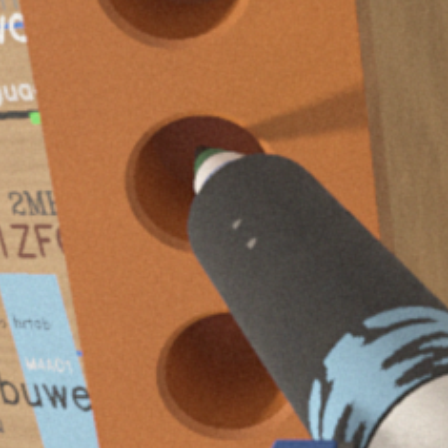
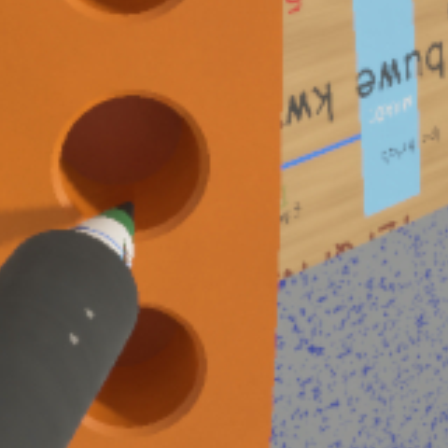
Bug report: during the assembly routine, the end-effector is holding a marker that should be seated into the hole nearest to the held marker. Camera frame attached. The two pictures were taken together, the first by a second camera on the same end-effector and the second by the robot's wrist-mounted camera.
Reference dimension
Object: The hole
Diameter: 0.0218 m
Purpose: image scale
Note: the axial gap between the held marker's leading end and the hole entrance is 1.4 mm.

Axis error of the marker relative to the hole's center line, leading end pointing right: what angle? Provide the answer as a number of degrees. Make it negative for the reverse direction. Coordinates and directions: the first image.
-16
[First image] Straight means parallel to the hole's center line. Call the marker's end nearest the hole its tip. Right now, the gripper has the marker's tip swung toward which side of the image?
Left
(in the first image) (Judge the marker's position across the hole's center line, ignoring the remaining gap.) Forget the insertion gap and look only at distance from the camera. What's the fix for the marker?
Move it away from the camera.
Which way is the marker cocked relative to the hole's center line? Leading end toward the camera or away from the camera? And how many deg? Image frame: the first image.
away, 7 degrees
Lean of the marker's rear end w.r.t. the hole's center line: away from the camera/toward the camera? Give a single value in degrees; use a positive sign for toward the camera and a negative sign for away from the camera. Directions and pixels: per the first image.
7
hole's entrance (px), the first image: (202, 183)
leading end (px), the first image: (200, 151)
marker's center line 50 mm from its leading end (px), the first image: (291, 262)
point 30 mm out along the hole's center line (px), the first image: (184, 261)
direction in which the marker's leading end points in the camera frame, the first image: [-0.38, -0.22, 0.90]
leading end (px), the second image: (128, 207)
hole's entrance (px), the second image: (130, 167)
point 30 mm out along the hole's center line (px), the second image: (150, 236)
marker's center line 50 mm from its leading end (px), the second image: (33, 348)
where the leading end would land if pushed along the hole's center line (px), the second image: (127, 204)
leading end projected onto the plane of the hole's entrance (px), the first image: (201, 148)
